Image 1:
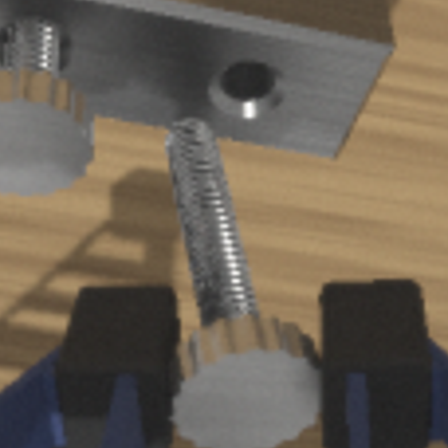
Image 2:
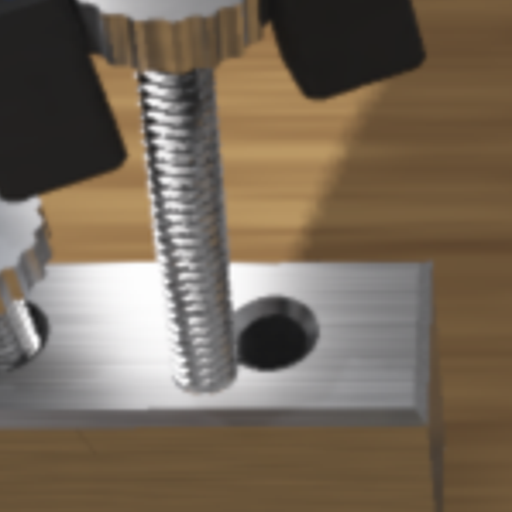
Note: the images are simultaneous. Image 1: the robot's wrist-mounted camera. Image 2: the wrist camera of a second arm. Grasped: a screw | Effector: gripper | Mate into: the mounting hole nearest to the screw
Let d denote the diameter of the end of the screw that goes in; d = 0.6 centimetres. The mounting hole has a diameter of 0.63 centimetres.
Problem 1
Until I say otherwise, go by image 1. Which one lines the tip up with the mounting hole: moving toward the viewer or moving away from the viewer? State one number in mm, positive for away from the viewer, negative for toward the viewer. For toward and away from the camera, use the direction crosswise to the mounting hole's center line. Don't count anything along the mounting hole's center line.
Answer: -4.7
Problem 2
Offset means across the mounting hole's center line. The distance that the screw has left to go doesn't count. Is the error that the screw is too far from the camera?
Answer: Yes
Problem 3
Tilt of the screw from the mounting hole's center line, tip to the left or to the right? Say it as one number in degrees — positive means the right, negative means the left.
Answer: -7
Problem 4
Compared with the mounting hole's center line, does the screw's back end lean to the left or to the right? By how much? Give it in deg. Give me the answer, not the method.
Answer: Right, 7°
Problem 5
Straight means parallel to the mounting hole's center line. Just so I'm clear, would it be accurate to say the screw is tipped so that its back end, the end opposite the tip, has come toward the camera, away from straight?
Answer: Yes
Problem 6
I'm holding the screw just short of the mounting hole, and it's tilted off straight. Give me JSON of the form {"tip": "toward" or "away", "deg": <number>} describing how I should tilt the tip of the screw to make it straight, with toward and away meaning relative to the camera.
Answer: {"tip": "toward", "deg": 9}
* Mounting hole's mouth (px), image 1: [248, 89]
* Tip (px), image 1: [190, 138]
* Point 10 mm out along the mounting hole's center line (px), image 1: [253, 154]
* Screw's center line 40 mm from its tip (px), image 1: [249, 403]
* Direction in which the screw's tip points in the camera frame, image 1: [-0.22, -0.59, 0.78]
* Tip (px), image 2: [205, 374]
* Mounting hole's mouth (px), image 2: [270, 333]
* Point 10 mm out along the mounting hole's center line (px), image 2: [256, 262]
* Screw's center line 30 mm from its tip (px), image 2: [176, 86]
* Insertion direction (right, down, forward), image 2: [-0.01, 0.55, 0.84]
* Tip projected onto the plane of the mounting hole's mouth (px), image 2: [209, 391]
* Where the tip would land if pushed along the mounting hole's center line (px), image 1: [189, 121]
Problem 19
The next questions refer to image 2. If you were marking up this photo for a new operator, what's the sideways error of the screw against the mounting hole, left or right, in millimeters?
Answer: Left, 6.5 mm
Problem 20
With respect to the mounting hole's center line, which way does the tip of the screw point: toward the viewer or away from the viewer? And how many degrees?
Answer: Toward, 10°
